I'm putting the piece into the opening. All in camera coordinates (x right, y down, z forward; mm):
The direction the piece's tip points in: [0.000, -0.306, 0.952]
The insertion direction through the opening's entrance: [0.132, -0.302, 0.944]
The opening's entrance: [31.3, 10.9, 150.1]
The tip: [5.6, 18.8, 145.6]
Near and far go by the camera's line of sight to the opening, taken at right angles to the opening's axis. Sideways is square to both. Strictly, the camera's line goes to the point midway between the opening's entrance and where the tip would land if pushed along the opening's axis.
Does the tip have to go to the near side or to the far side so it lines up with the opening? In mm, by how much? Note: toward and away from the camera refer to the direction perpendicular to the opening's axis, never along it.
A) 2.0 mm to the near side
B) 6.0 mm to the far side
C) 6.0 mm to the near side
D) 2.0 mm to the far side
C
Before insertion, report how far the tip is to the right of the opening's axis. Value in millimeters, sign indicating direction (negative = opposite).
-24.6
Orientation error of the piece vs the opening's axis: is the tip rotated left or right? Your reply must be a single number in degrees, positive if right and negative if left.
-7.6
